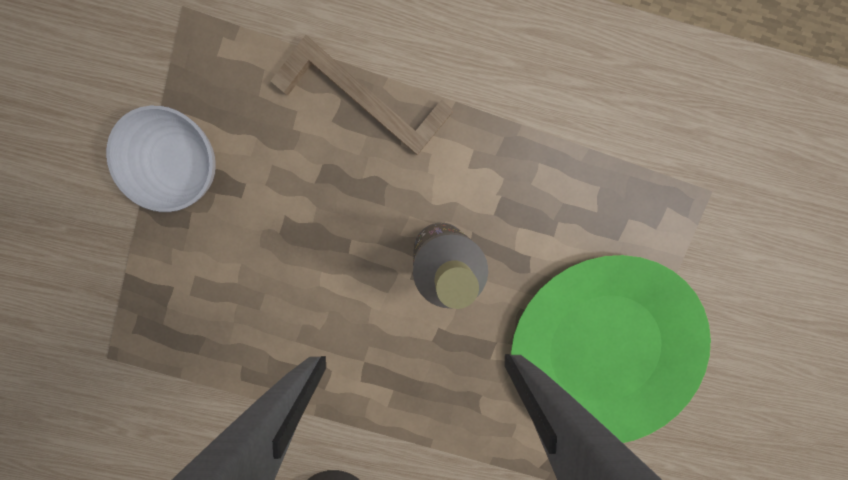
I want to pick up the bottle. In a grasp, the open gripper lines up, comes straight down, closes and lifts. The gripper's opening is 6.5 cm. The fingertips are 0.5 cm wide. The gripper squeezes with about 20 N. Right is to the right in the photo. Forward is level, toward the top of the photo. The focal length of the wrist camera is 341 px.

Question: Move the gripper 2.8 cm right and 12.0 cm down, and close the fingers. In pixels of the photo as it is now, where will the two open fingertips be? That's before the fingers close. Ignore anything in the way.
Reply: [410, 278] and [500, 277]

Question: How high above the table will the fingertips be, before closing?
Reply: 12.9 cm

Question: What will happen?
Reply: It's held firmly, and lifts cleanly.
